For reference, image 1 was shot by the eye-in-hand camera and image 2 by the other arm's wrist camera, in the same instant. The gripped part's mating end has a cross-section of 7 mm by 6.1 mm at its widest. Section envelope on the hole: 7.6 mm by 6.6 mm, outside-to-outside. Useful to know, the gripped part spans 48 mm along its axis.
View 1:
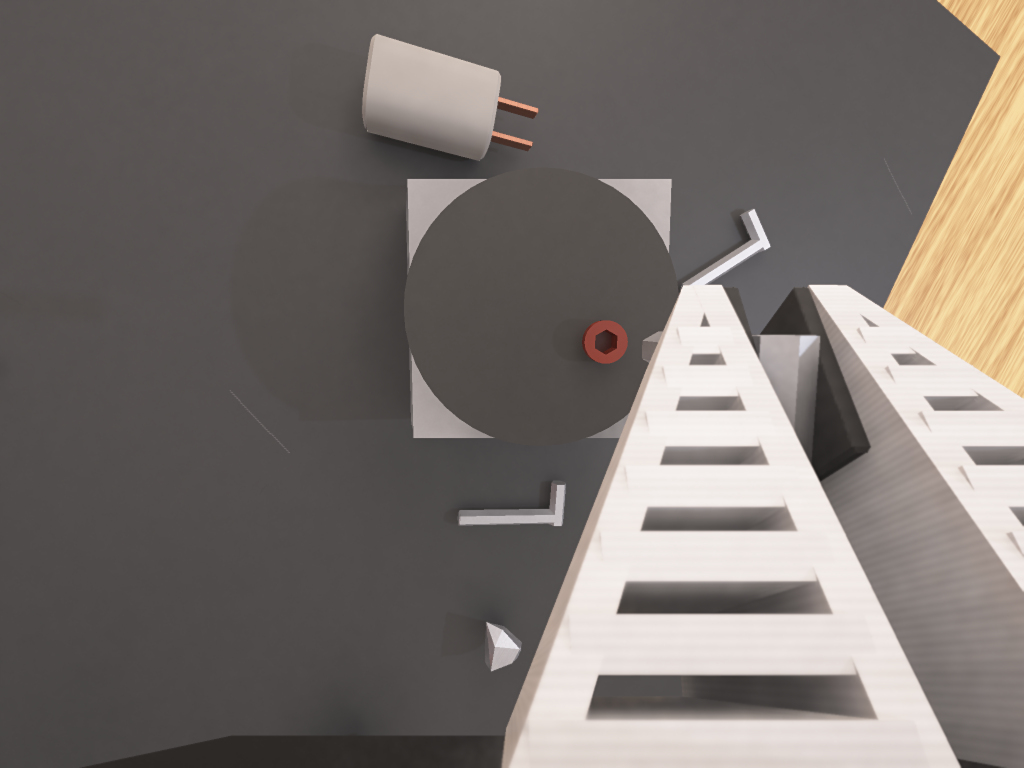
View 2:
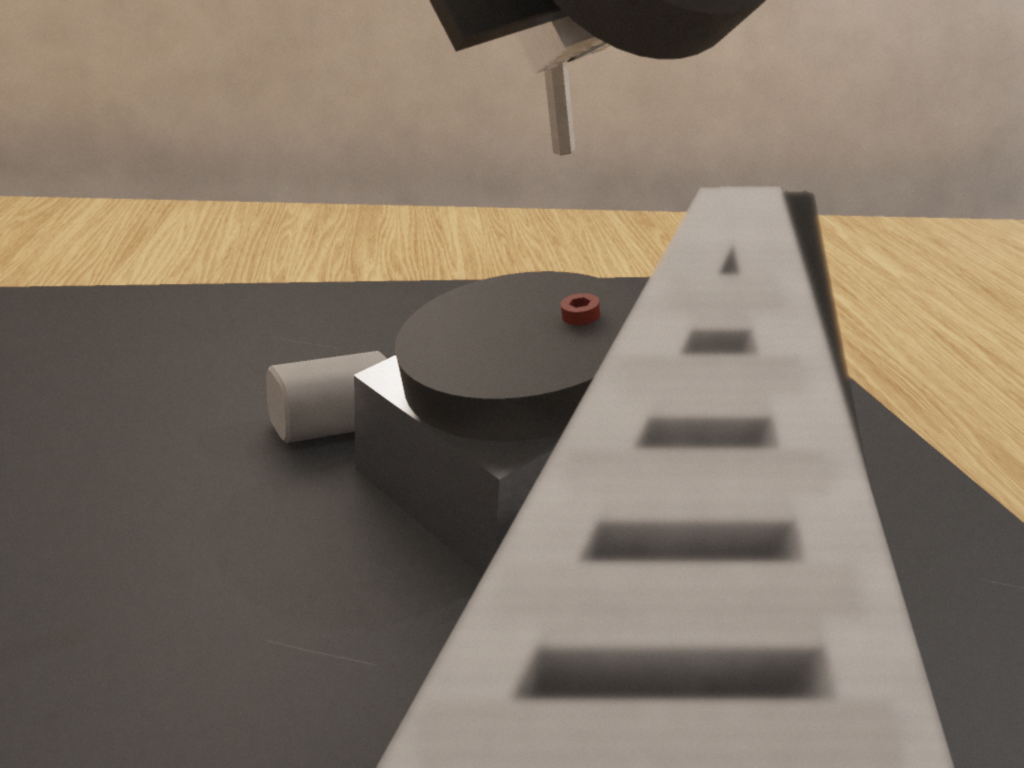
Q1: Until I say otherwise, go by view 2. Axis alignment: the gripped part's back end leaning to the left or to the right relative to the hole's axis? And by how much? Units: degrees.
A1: 0 degrees
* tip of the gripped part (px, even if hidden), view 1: [657, 349]
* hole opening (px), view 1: [606, 342]
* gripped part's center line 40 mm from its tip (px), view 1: [757, 365]
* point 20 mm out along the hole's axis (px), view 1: [620, 344]
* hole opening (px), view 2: [579, 302]
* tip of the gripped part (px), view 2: [564, 151]
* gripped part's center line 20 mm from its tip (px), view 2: [557, 87]
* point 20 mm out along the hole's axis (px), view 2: [574, 248]
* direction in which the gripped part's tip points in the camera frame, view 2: [0.12, 0.84, 0.54]
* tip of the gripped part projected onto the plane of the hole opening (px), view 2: [579, 302]
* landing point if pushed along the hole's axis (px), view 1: [606, 341]
